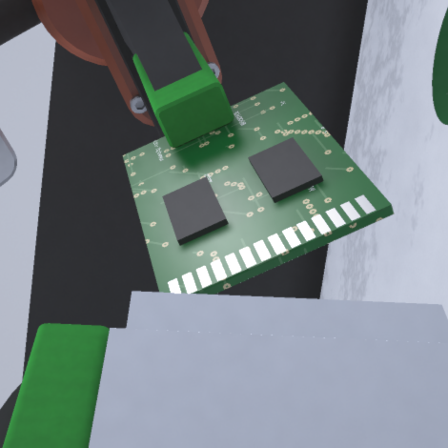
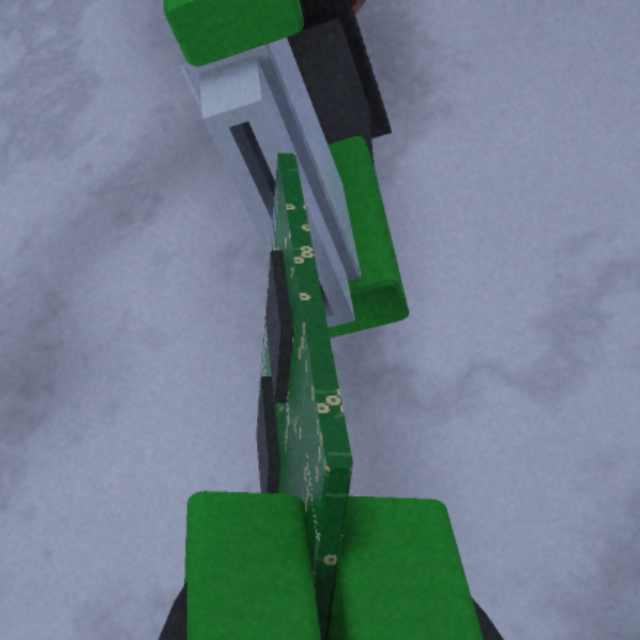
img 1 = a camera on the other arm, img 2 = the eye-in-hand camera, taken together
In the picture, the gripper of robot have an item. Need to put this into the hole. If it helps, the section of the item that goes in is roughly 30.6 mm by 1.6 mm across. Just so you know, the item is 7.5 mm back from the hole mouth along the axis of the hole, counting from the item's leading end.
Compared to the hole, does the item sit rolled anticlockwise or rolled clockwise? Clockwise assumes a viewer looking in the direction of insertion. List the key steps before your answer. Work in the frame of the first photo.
Across its leading end, its midline runs from (166, 311) to (393, 210)
Matched to the hole, that would run from (156, 275) to (394, 247)
So it's rolled about 22° clockwise
Final answer: Clockwise

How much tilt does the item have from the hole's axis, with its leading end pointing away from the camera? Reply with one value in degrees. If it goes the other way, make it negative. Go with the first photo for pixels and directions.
0

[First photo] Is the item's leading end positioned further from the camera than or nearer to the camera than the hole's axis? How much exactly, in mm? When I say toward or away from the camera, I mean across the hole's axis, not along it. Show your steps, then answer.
The first photo: leading end at (279, 261), hole at (282, 316)
The second photo: leading end at (274, 288), hole at (286, 229)
Let g be the gap along the axis, d the offset away from the first photo's camera, and s the offset to the right in the first photo
s ≈ 0.3 mm
In the first photo it looks 6.6 mm out along the axis: 0.7 g - 0.71 d = 6.6
In the second photo it looks -1.9 mm across the axis (right is positive): 1.0 d + 0.01 s = -1.9
Solving: g = 7.5 mm, d = -1.9 mm
Final answer: 1.9 mm nearer

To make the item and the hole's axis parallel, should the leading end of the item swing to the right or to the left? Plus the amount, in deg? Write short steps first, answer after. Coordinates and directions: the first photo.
Leading end at (279, 261)
30 mm back along its center line: (218, 149)
If it were straight, that would be at (264, 139)
The difference has a component of 46.1 px to the left
At about 6.27 px/mm, that's 46.1 / 6.27 = 7.4 mm
Its back end leans asin(7.4 / 30) = 14° that way, so its leading end points to the right
Final answer: 14 degrees left
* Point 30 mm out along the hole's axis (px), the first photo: (266, 175)
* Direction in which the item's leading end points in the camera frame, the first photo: [0.19, 0.49, -0.85]
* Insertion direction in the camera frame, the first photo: [-0.06, 0.54, -0.84]
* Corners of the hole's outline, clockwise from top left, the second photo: (228, 127), (248, 121), (334, 314), (317, 319)
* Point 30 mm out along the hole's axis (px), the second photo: (322, 483)
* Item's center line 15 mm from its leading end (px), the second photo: (286, 386)
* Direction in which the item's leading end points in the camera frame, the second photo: [0.06, -0.53, 0.85]
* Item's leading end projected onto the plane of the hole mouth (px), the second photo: (268, 234)
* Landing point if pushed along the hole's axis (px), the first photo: (284, 303)
